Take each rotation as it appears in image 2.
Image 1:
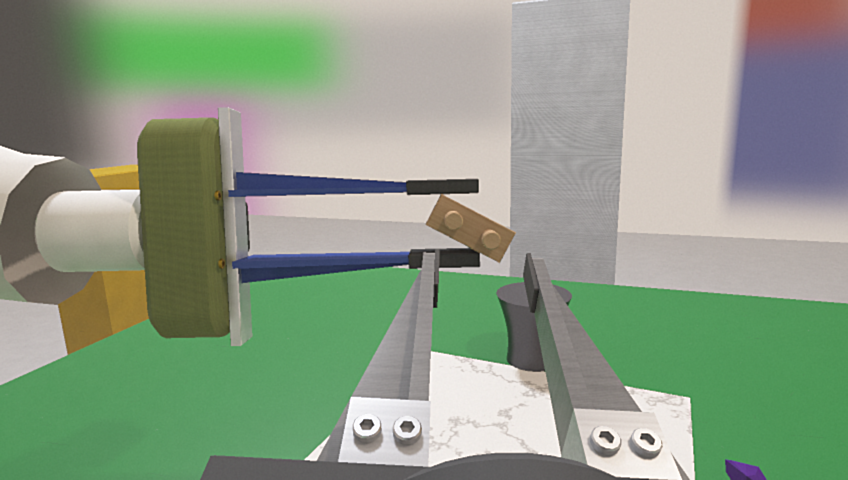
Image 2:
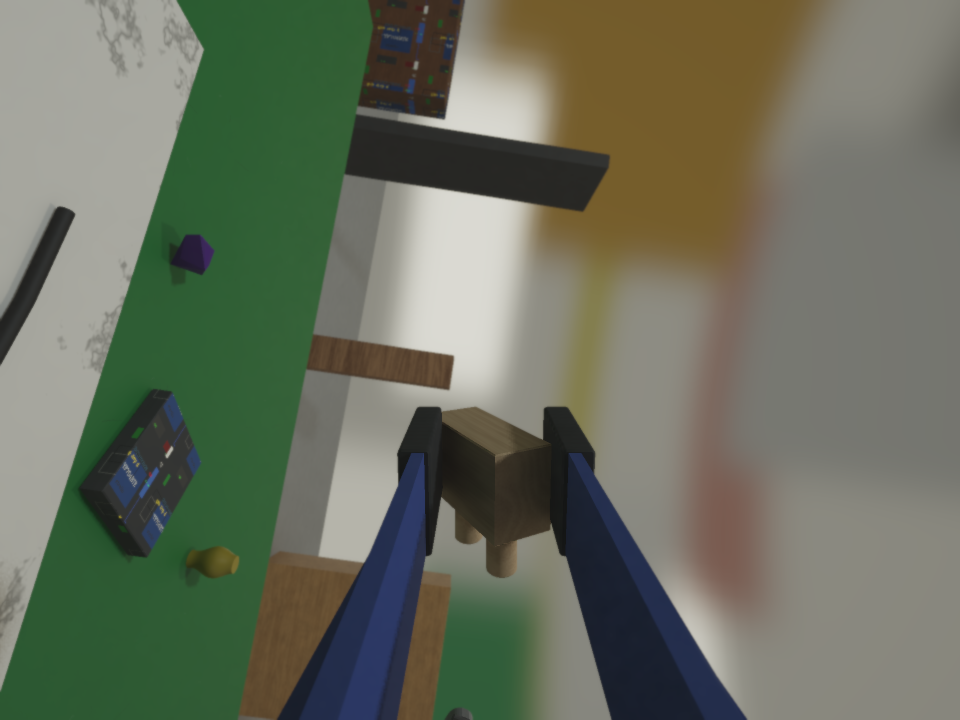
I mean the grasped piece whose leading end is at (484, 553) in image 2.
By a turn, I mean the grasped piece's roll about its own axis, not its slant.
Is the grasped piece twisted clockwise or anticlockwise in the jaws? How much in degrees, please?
Anticlockwise, 29°
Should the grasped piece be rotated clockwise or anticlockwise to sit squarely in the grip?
Clockwise
